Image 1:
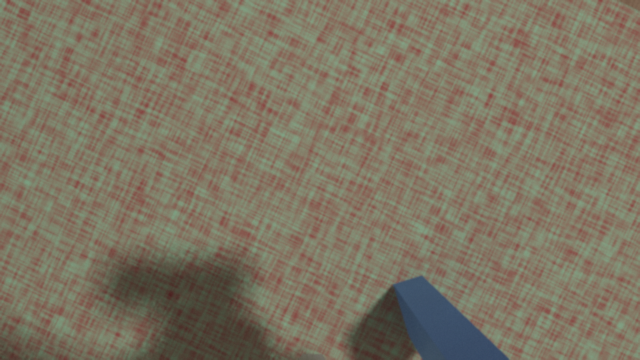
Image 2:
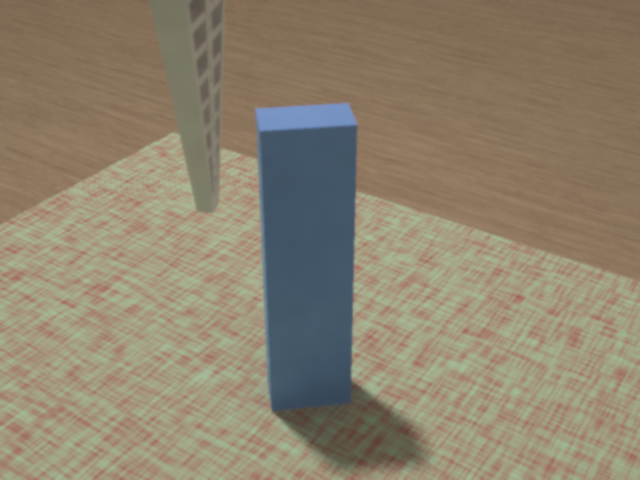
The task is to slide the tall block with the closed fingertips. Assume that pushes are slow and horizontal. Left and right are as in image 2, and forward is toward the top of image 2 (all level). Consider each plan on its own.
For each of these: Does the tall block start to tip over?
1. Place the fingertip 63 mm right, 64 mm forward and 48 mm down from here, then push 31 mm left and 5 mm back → Yes.
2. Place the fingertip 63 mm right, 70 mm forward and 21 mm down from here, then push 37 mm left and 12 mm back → Yes.
